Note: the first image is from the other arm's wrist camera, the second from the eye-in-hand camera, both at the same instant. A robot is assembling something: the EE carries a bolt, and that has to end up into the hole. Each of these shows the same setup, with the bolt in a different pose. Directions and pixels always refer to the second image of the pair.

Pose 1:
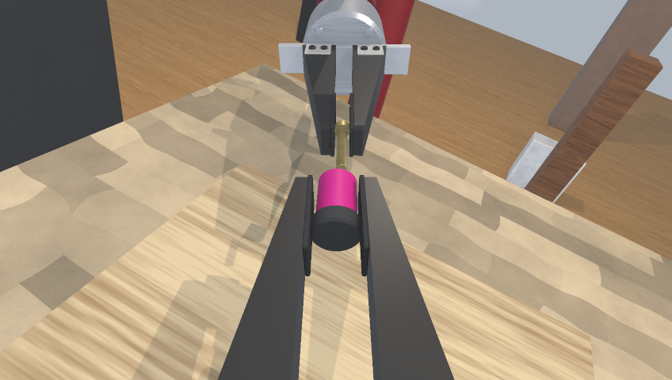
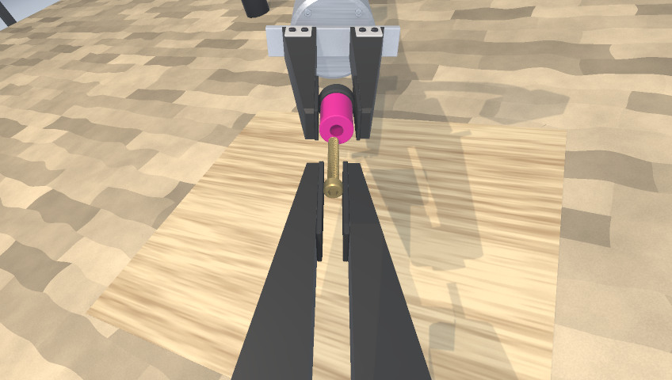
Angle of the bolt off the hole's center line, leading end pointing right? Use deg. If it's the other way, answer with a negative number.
0

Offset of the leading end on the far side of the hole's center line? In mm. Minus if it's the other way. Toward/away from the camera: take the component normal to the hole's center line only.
0

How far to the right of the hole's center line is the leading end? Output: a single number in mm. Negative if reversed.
-1
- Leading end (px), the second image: (333, 140)
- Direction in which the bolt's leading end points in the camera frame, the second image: [0.00, -0.69, 0.73]
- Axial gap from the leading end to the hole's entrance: 9 mm

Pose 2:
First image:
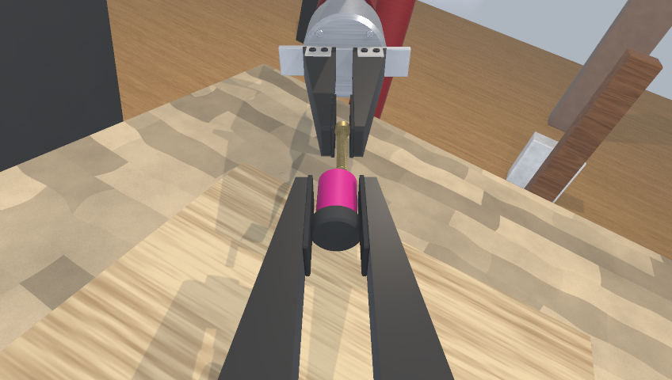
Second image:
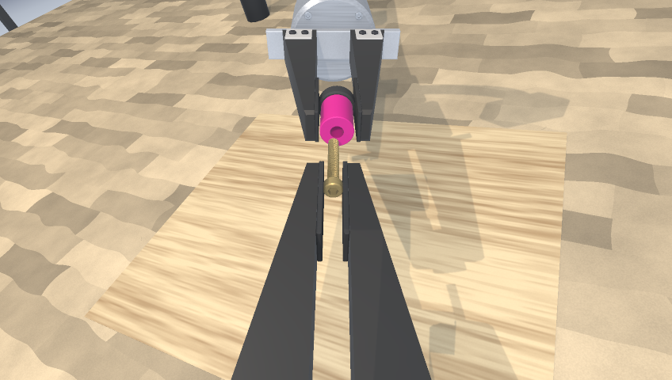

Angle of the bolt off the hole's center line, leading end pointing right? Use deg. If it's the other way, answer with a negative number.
0

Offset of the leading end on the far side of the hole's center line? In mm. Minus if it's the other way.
0

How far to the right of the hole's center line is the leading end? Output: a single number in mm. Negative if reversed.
-2
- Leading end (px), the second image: (333, 142)
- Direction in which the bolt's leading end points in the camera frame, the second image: [0.00, -0.66, 0.75]
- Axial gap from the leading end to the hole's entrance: 8 mm

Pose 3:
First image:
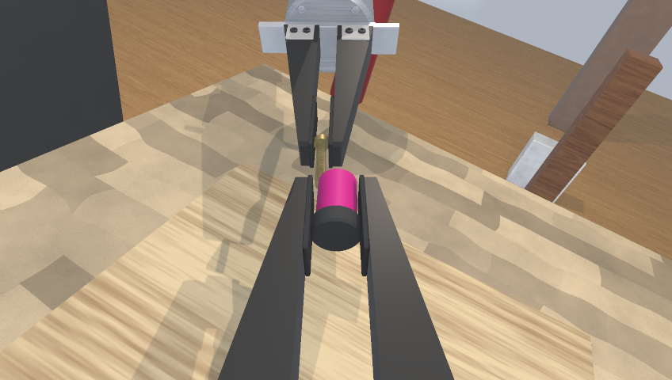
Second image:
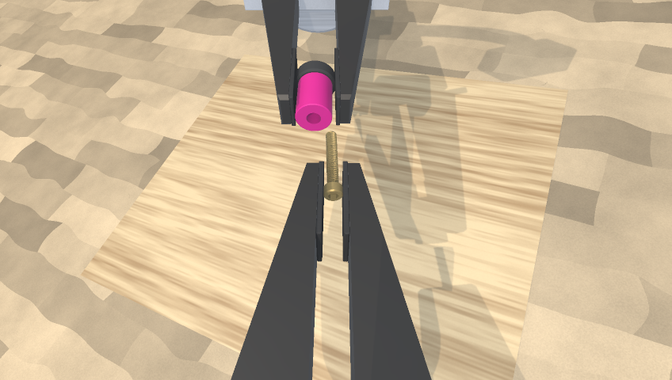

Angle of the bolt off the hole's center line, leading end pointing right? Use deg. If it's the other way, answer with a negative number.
-2

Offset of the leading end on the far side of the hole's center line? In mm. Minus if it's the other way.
5

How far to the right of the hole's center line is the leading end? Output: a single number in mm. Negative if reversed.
8
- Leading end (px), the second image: (331, 134)
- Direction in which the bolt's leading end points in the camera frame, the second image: [-0.03, -0.80, 0.59]
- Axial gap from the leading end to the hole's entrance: 4 mm

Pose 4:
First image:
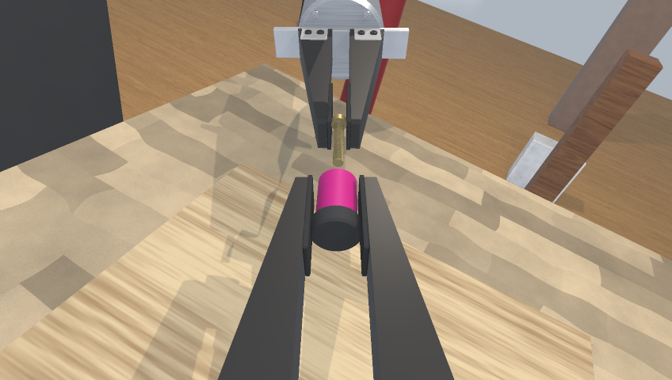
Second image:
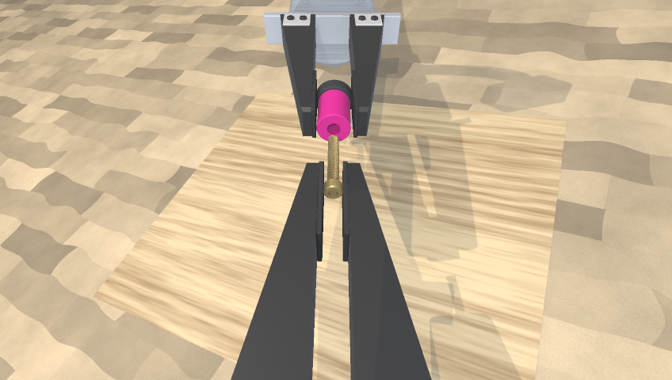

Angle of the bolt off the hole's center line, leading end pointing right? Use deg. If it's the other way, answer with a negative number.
0

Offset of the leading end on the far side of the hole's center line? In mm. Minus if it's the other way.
-2

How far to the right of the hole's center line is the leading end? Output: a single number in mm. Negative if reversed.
0
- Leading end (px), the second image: (333, 139)
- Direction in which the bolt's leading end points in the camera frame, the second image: [0.00, -0.72, 0.70]
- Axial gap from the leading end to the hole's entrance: 10 mm

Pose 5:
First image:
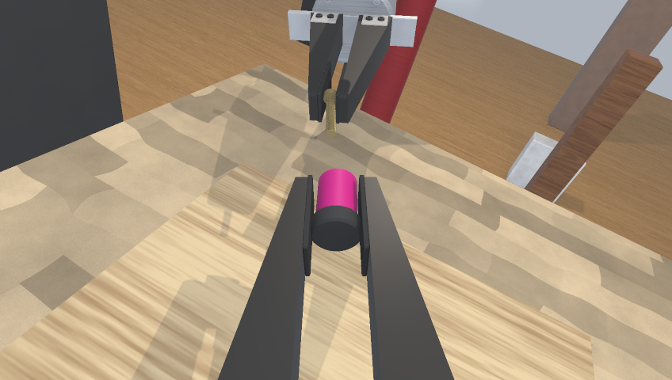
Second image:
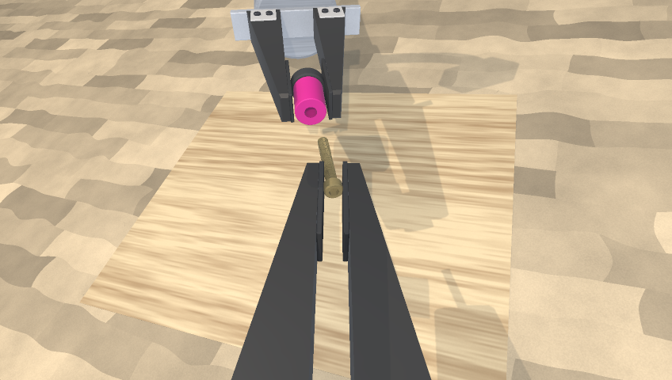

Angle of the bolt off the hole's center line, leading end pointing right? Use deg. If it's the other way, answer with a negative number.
-3

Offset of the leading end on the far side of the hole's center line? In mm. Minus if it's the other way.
-4

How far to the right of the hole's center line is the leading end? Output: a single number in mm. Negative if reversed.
4
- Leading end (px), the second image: (322, 140)
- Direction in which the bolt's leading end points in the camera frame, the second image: [-0.16, -0.68, 0.71]
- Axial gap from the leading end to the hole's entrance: 29 mm
